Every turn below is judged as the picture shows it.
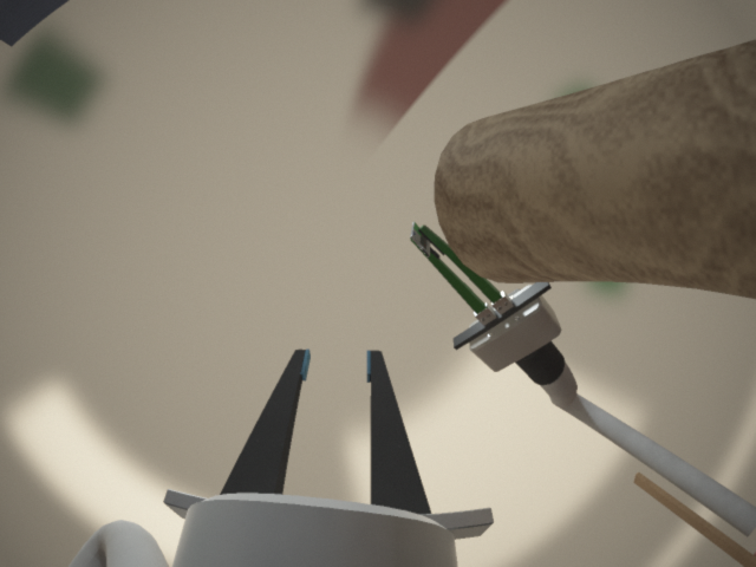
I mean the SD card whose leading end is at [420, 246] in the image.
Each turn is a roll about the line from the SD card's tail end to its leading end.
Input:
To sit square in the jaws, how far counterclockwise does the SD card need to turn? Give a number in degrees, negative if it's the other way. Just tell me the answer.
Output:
6
